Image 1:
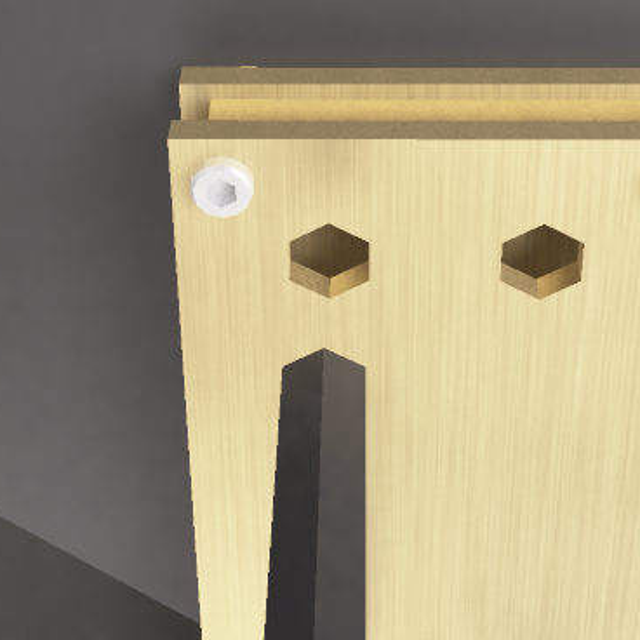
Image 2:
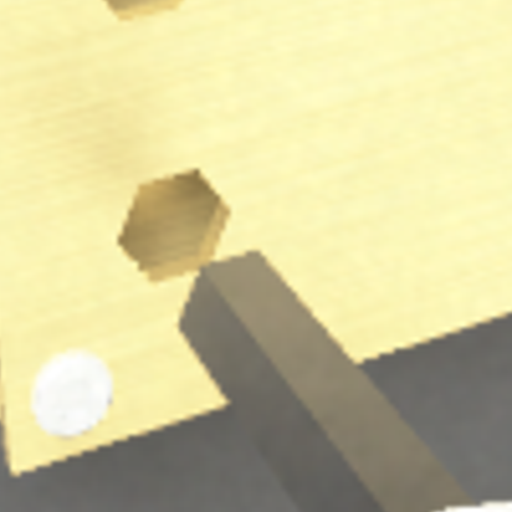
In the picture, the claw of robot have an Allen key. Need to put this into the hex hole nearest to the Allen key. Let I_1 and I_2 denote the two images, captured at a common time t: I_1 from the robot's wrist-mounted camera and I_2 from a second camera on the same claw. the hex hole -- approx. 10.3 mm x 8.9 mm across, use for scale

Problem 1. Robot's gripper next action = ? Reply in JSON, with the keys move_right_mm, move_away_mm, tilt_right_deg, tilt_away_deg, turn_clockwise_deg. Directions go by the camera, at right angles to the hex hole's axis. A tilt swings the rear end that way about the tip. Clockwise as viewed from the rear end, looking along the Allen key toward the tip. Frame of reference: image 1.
{"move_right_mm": 0.1, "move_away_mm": 0.1, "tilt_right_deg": 0, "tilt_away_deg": 0, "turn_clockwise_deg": 0}
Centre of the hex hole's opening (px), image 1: (329, 261)
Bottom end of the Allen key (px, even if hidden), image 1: (324, 381)
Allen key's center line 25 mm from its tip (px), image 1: (317, 581)
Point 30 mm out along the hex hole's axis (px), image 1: (322, 459)
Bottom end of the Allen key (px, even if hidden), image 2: (233, 305)
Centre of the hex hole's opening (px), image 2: (174, 226)
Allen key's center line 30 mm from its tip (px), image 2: (355, 467)
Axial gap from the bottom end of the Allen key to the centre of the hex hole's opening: 19 mm
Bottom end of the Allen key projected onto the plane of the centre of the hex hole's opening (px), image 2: (173, 227)
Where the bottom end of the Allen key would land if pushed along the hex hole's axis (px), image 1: (328, 261)
